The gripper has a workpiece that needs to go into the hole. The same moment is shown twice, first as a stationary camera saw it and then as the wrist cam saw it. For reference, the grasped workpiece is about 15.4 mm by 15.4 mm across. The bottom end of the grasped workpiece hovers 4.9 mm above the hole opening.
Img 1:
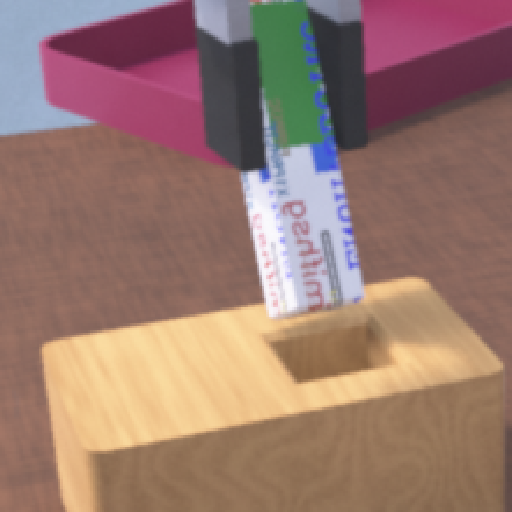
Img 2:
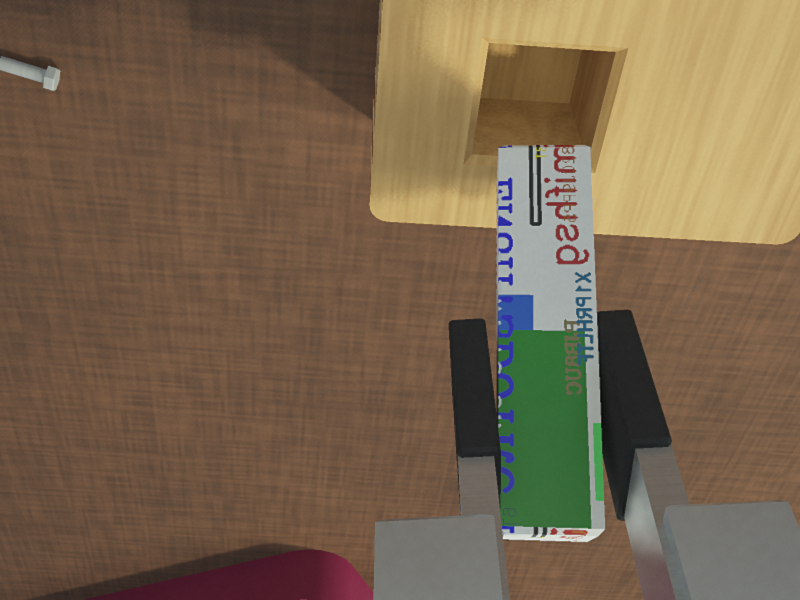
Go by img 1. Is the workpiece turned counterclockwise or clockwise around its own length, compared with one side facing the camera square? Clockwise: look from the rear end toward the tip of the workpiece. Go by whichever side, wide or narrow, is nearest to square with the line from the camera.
Counterclockwise

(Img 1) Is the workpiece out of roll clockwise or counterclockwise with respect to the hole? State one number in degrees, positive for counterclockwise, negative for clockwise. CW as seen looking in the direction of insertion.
9

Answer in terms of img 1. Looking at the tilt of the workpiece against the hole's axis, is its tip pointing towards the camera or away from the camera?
Towards

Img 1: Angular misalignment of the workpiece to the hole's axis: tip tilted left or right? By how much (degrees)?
Right, 8°

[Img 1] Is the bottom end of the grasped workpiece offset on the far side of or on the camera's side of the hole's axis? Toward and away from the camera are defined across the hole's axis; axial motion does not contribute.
Far side

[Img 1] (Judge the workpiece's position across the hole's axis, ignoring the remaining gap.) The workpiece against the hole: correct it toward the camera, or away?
toward the camera
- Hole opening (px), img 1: x=334, y=347
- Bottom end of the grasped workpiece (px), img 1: x=317, y=311
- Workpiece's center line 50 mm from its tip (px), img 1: x=270, y=75
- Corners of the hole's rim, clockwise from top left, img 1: x=268, y=335, x=366, y=317, x=402, y=360, x=299, y=380
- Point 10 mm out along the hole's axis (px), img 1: x=331, y=303
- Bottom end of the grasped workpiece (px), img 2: x=540, y=163
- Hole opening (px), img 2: x=541, y=109
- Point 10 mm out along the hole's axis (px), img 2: x=549, y=138
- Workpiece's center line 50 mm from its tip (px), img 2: x=545, y=445
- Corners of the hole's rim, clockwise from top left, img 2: x=489, y=46, x=617, y=55, x=589, y=165, x=472, y=158
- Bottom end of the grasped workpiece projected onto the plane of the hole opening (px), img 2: x=537, y=149
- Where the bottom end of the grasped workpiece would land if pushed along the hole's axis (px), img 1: x=318, y=332

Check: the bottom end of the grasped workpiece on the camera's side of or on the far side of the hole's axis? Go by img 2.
Far side

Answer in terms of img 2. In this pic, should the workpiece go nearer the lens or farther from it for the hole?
Nearer
